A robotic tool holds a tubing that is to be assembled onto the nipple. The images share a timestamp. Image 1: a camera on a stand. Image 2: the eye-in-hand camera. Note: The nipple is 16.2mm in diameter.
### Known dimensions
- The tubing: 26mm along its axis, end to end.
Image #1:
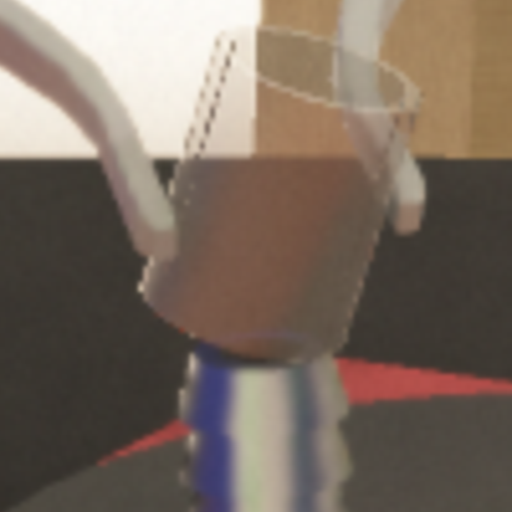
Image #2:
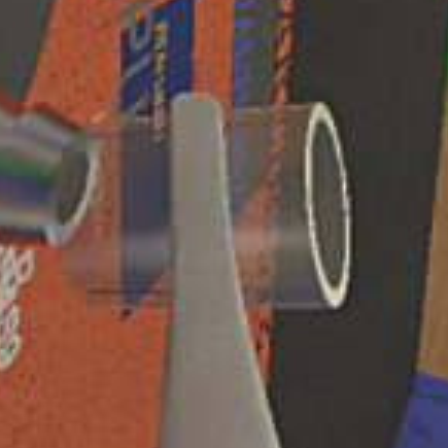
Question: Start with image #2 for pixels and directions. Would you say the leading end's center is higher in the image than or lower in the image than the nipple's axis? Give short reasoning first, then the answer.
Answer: Leading end at (95, 213), nipple at (72, 188)
Gap along the axis ≈ 3.2 mm
Pushed straight on, it lands at (68, 204)
Its miss has a component of 17.3 px toward the bottom of the picture
Scale that way ≈ 9.43 px/mm
Offset = 17.3 / 9.43 = 1.8 mm
=> lower
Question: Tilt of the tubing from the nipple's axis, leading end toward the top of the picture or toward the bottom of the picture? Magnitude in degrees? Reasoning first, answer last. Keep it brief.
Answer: Leading end at (95, 213)
20 mm back along its center line: (275, 204)
If it were straight, that would be at (273, 268)
The difference has a component of 60.6 px toward the top of the picture
At about 10.13 px/mm, that's 60.6 / 10.13 = 6.0 mm
Its rear end leans asin(6.0 / 20) = 17° that way, so its leading end points toward the bottom of the picture
=> down, 17 degrees
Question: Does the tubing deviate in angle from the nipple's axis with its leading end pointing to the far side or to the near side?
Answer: far side
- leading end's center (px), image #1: (242, 315)
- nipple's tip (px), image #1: (261, 350)
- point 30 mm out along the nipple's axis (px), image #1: (249, 39)
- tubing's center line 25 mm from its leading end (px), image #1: (317, 74)
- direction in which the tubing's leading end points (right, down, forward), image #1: [-0.33, 0.90, 0.30]
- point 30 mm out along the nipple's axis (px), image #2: (343, 269)
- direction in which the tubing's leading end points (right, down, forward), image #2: [-0.94, 0.12, 0.33]
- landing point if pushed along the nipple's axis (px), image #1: (244, 348)
